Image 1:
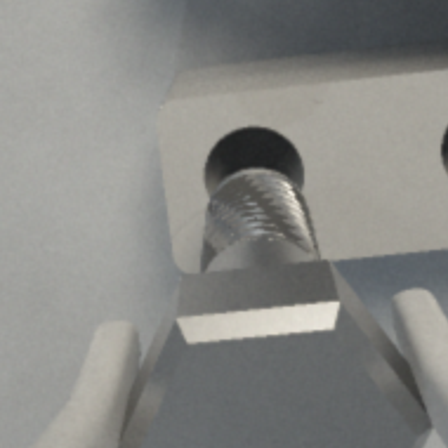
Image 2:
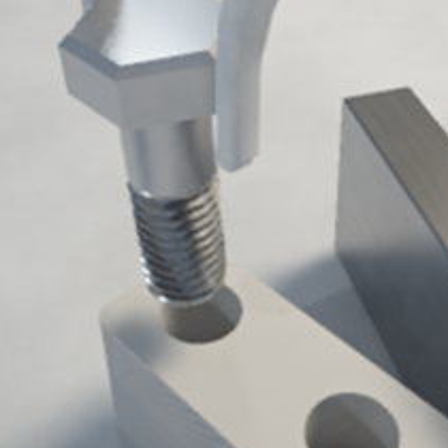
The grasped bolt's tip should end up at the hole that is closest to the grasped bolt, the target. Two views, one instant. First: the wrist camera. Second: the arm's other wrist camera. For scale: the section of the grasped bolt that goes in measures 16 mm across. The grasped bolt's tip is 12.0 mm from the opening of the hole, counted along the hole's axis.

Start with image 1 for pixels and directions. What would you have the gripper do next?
Tilt the grasped bolt's back end 3° to the near side, pivoting on its tip. Move the grasped bolt 3 mm to the near side. Then slide it straight in.
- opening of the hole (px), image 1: (254, 175)
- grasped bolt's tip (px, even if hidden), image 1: (257, 216)
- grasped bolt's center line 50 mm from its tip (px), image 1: (271, 409)
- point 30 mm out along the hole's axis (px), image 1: (258, 239)
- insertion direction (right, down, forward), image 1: [0.03, -0.10, 0.99]
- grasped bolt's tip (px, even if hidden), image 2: (186, 275)
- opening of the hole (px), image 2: (201, 311)
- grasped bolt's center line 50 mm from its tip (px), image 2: (156, 54)
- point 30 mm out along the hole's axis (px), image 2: (193, 196)
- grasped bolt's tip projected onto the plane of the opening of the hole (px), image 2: (189, 319)
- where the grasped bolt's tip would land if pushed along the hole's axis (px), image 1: (255, 192)
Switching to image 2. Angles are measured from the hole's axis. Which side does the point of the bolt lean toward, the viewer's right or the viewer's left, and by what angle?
The viewer's right, 2°
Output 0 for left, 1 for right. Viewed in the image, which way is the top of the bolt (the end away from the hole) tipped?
0
